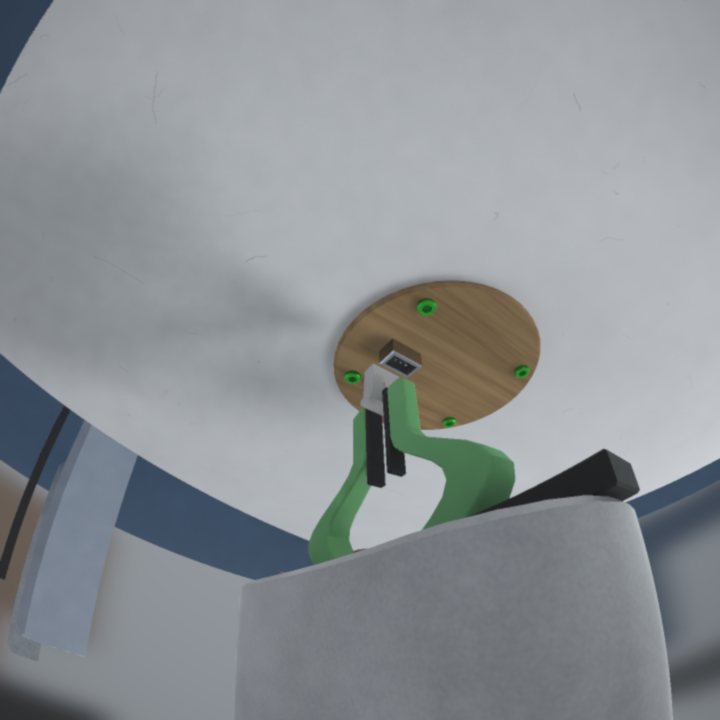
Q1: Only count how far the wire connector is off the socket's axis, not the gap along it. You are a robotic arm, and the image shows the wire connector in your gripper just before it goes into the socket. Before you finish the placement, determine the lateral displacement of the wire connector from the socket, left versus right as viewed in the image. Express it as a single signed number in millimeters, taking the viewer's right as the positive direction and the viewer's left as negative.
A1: -7 mm
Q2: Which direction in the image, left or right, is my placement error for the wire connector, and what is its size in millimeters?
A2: Left, 7 mm
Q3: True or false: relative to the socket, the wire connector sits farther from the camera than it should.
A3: False
